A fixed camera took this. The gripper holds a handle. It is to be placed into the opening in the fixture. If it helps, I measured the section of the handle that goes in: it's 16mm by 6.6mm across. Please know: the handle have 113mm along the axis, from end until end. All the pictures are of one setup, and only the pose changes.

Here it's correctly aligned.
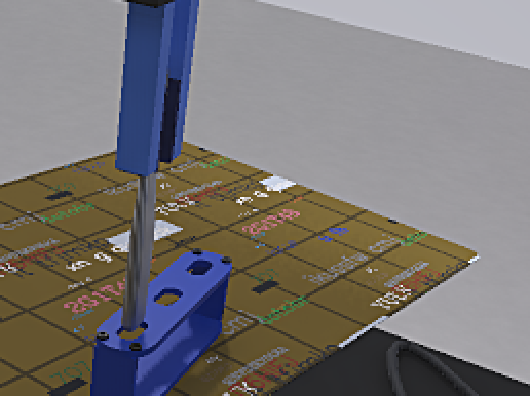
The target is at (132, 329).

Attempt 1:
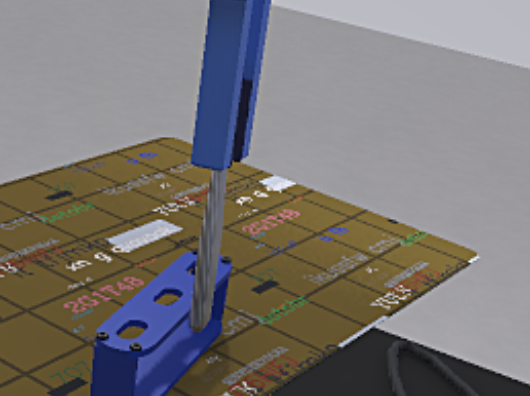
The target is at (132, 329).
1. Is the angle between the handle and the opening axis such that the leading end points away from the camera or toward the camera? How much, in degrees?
Toward, 6°
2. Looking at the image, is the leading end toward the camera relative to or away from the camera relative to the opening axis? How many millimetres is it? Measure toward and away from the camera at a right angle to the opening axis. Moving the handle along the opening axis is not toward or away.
Away, 6.2 mm
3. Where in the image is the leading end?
(198, 328)
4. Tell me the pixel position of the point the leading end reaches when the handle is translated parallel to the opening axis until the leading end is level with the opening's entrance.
(198, 331)

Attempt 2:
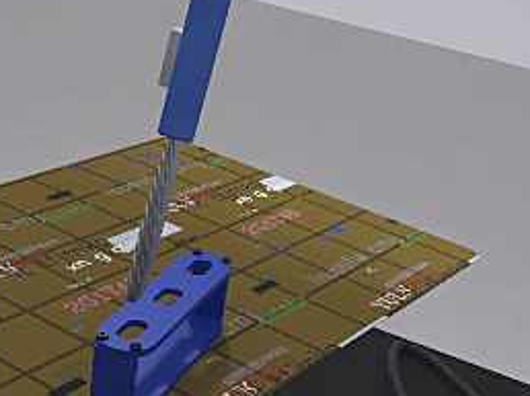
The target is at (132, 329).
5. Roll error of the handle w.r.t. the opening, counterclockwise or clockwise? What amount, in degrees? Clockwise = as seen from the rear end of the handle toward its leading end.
Counterclockwise, 3°
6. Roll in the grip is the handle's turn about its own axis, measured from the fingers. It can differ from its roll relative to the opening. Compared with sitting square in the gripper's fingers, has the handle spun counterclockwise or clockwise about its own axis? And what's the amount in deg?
Clockwise, 17°
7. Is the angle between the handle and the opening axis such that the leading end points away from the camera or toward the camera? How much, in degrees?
Toward, 3°
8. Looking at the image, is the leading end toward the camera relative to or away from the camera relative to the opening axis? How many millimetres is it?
Toward, 3.5 mm
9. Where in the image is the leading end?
(133, 298)
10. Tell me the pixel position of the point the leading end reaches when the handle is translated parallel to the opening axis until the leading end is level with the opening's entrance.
(129, 333)

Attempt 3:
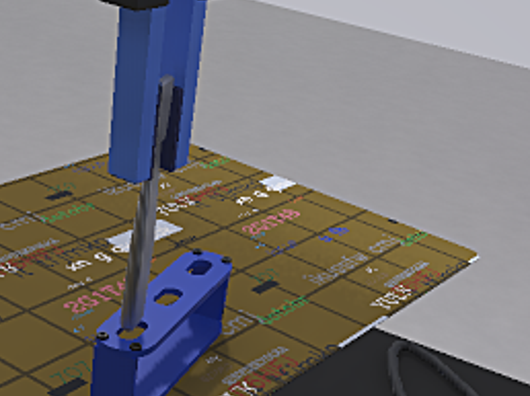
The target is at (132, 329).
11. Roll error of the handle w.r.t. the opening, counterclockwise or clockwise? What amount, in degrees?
Counterclockwise, 1°
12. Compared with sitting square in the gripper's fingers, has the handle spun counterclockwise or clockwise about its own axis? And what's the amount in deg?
Counterclockwise, 13°
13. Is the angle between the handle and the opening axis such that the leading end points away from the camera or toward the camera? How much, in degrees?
Away, 5°
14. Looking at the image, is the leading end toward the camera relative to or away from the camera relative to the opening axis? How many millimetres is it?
Away, 1.7 mm
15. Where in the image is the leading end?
(130, 326)
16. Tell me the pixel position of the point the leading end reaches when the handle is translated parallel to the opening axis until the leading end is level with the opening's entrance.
(130, 327)

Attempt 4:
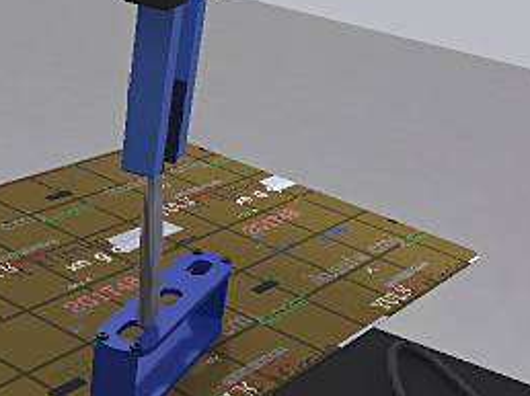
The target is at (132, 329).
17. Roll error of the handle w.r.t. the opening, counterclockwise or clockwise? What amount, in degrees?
Counterclockwise, 3°
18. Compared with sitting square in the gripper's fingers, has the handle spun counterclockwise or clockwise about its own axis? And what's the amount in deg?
Counterclockwise, 1°
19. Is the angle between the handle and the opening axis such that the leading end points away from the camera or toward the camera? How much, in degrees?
Away, 1°
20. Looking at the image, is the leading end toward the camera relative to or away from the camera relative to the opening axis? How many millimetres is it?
Away, 4.1 mm
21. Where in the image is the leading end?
(147, 326)
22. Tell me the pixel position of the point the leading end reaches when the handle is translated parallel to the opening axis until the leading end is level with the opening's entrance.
(147, 326)

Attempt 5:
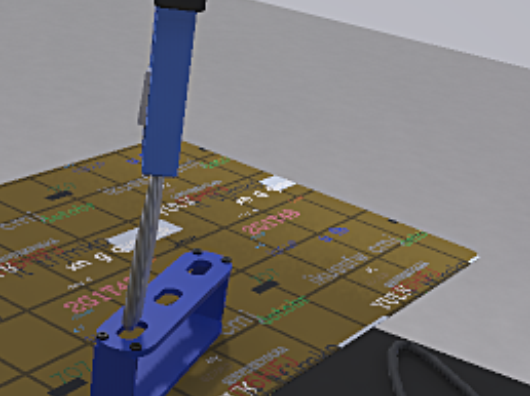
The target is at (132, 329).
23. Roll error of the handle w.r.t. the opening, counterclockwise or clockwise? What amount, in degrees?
Counterclockwise, 10°
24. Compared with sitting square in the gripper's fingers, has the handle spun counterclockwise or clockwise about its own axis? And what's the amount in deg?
Clockwise, 16°
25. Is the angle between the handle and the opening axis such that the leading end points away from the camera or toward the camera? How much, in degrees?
Toward, 2°
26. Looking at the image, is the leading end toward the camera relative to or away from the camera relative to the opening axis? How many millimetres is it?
Away, 1.6 mm
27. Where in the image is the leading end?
(130, 326)
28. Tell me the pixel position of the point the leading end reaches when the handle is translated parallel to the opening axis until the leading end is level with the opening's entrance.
(130, 327)

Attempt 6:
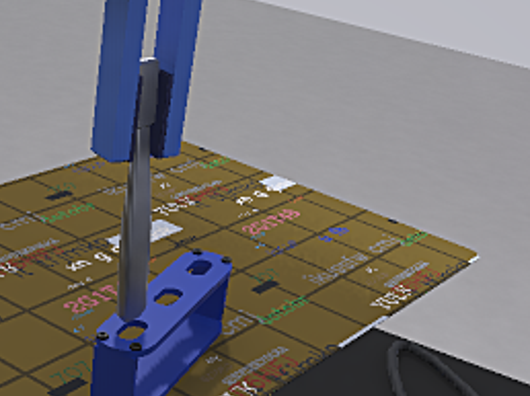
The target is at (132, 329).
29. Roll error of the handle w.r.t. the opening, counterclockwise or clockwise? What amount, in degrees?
Clockwise, 20°
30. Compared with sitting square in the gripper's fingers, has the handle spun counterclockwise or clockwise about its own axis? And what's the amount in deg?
Counterclockwise, 8°
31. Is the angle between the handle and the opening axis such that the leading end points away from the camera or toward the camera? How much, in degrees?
Away, 2°
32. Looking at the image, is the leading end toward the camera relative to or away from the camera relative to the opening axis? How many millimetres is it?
Away, 2.4 mm
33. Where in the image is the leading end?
(130, 317)
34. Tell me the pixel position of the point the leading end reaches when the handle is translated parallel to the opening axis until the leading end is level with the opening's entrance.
(130, 326)
